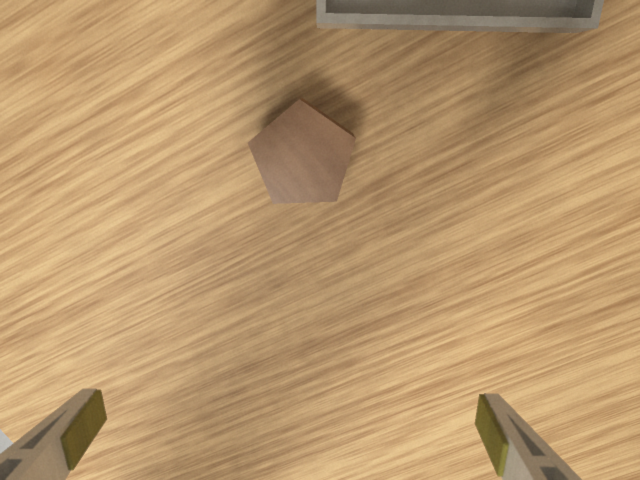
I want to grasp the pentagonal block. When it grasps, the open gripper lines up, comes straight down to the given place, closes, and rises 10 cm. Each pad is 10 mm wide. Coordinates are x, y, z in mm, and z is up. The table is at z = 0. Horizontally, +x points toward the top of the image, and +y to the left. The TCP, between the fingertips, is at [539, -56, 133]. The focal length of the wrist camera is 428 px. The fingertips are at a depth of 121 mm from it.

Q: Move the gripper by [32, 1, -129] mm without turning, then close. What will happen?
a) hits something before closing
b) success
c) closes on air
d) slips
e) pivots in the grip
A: b

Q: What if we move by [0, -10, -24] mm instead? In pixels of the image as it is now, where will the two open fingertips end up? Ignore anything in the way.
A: [168, 354] and [482, 358]

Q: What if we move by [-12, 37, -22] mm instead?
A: [34, 386] and [341, 389]

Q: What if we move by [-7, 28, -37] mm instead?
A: [81, 349] and [363, 352]
